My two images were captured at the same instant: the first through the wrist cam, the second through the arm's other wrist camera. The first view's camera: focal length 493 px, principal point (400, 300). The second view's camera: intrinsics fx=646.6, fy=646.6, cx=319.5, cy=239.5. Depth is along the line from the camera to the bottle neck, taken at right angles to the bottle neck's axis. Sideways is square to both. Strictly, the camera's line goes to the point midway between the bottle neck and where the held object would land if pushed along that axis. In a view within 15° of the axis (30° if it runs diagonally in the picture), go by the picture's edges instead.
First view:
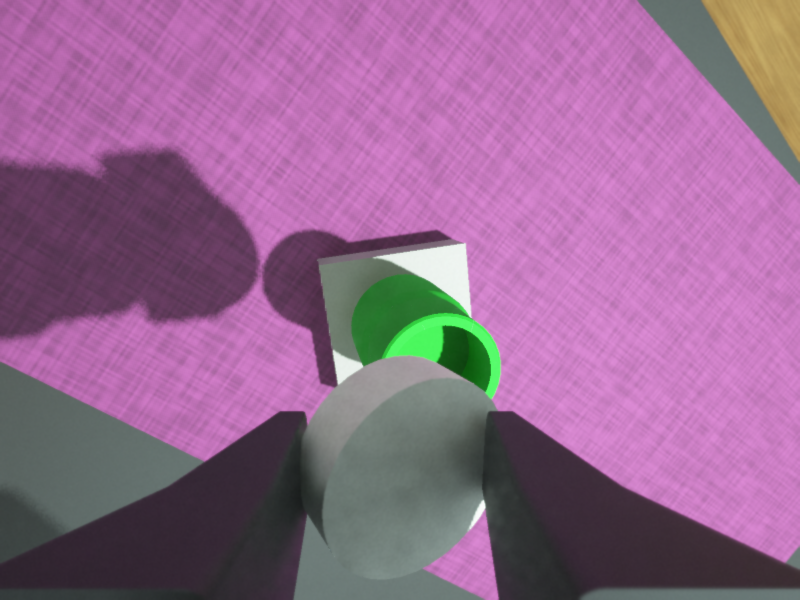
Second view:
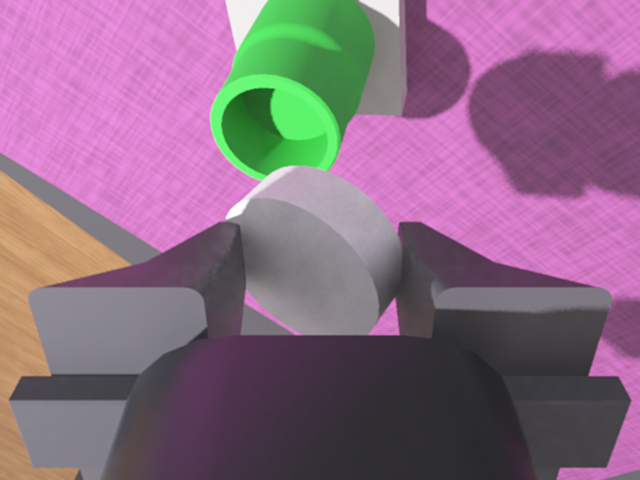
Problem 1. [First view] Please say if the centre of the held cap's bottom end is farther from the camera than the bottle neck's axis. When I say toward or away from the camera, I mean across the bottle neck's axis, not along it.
no

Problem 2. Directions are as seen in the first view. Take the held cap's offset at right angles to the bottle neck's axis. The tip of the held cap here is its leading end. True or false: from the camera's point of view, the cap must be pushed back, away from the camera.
True

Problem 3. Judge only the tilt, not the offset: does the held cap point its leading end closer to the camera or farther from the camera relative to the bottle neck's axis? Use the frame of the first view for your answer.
closer

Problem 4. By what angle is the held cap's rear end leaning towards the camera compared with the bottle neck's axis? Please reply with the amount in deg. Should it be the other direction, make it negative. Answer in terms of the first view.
-11

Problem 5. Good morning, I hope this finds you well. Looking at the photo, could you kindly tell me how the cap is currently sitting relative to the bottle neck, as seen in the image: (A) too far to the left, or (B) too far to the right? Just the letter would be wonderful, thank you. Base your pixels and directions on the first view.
A

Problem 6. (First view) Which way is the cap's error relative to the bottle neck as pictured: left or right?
Left

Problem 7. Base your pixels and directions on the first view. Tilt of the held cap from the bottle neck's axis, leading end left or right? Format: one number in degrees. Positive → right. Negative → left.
-17

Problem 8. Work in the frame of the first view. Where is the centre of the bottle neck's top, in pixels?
(441, 375)

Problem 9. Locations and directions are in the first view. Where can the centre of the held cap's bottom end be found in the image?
(388, 447)

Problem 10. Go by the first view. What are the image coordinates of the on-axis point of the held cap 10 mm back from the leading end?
(416, 473)

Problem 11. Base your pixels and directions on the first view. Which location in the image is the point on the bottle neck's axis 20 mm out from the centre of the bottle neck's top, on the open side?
(466, 408)

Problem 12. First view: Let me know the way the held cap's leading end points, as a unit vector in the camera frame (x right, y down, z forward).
[-0.52, -0.23, 0.82]

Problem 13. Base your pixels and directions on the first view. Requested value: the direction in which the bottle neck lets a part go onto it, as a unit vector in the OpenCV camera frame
[-0.21, -0.23, 0.95]

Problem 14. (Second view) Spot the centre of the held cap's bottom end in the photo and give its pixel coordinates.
(327, 240)

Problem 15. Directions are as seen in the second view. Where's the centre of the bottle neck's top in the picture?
(274, 135)

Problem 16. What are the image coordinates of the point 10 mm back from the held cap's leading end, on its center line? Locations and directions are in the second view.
(303, 268)

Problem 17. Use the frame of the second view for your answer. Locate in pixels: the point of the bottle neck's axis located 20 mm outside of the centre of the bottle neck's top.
(252, 184)

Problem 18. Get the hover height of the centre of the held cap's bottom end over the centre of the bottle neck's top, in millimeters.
34.0 mm

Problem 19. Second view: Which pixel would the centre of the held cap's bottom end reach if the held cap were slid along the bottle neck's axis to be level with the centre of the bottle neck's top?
(354, 147)

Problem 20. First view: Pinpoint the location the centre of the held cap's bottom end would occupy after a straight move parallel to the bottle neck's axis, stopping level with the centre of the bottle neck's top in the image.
(364, 380)
